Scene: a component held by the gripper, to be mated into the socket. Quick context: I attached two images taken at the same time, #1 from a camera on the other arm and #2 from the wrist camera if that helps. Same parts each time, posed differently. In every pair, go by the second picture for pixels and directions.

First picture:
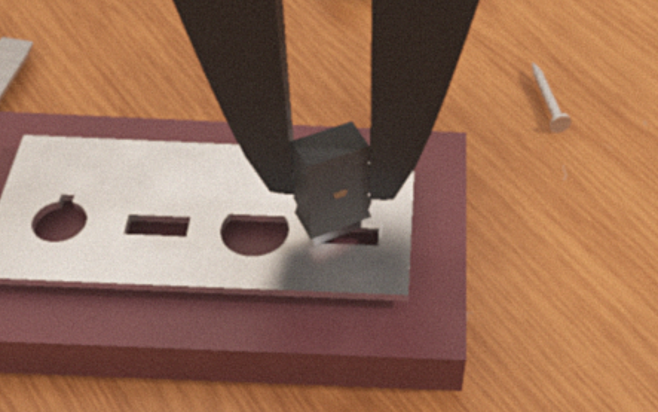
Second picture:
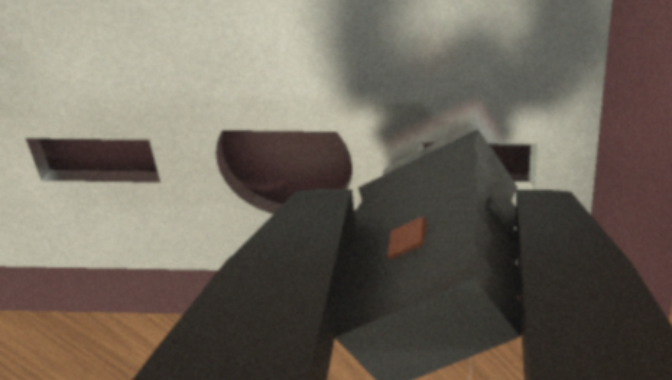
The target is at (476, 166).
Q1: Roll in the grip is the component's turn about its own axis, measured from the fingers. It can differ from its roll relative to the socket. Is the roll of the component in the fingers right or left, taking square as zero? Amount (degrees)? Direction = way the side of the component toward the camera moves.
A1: 30° left

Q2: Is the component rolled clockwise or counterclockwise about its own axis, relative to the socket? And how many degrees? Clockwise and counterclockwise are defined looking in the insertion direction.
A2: 30° counterclockwise

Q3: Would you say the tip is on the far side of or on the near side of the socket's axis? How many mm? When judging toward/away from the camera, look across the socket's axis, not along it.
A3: 0.7 mm to the near side
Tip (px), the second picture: (439, 160)
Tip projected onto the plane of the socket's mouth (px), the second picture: (439, 159)

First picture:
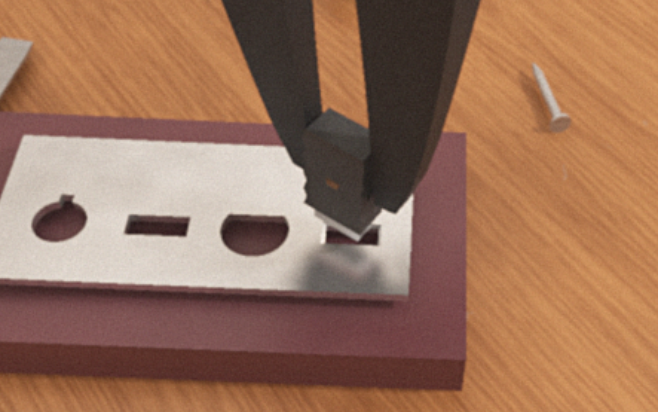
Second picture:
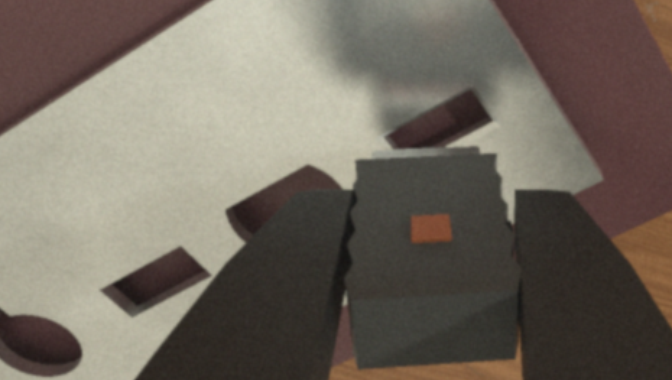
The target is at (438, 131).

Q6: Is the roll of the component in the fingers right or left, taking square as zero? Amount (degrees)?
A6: 0°

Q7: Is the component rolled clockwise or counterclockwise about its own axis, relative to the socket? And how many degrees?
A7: 31° clockwise

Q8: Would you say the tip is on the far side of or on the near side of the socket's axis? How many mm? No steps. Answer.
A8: 2.3 mm to the far side
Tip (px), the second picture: (426, 165)
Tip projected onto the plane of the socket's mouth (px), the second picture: (427, 143)

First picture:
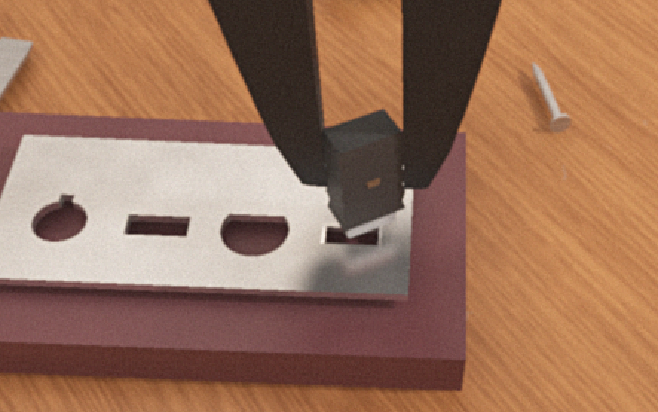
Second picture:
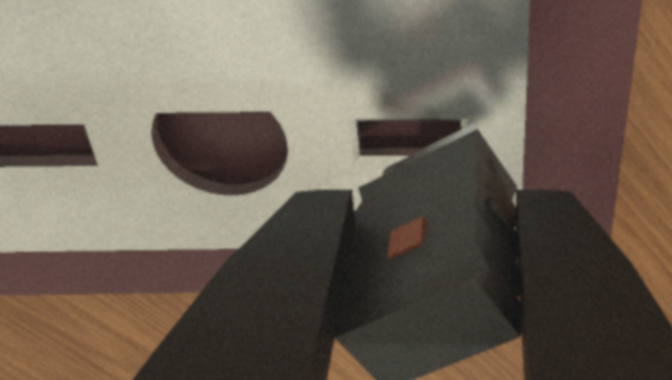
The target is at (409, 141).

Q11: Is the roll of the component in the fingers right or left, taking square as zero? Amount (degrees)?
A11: 30° left

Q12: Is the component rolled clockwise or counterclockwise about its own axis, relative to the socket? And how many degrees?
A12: 30° counterclockwise

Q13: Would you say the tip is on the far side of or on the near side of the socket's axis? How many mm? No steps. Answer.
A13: 0.5 mm to the near side
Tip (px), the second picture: (439, 160)
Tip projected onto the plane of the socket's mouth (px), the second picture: (440, 140)

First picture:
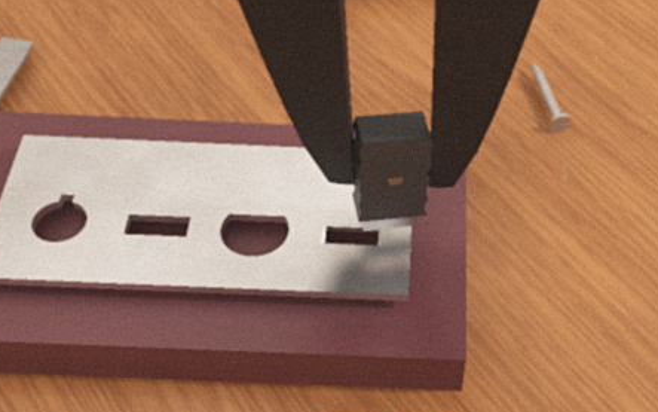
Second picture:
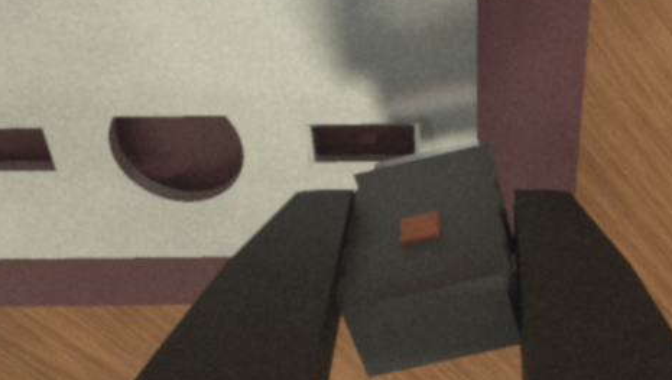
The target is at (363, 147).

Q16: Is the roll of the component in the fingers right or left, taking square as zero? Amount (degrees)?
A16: 13° left

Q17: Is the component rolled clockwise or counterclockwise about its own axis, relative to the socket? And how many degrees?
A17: 13° counterclockwise

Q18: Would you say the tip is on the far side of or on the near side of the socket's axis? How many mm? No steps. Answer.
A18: 1.9 mm to the near side
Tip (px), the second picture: (431, 168)
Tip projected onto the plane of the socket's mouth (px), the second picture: (433, 145)
